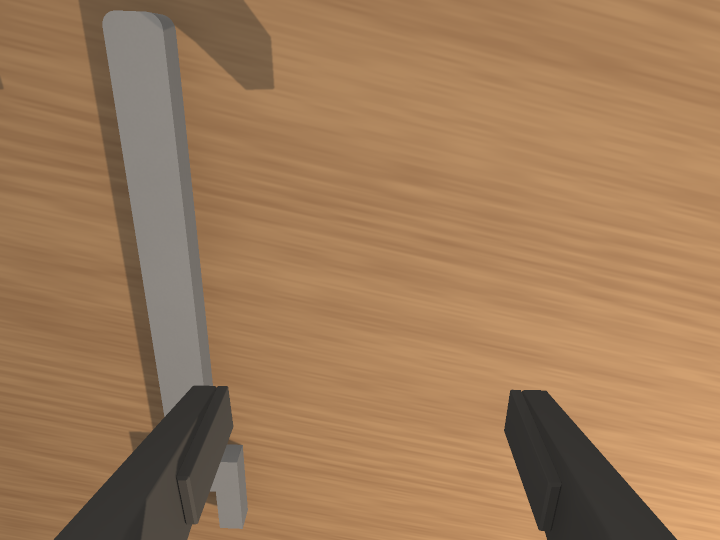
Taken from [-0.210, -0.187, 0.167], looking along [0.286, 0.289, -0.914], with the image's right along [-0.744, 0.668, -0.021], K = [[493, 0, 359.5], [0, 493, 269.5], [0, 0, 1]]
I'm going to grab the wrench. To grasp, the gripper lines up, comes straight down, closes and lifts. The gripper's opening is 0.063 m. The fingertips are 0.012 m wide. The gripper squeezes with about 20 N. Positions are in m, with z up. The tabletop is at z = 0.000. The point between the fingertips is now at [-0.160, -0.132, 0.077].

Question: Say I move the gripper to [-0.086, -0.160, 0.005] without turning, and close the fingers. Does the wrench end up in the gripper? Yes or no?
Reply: Yes

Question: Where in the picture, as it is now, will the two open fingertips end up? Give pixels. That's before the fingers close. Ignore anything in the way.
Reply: [98, 339] and [259, 341]

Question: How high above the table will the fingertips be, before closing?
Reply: 0.005 m

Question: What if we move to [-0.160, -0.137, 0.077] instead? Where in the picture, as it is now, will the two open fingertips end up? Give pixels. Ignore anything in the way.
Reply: [216, 390] and [496, 394]

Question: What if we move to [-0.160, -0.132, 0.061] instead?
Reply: [247, 365] and [491, 369]

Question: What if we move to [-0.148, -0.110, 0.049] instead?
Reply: [282, 407] and [492, 410]
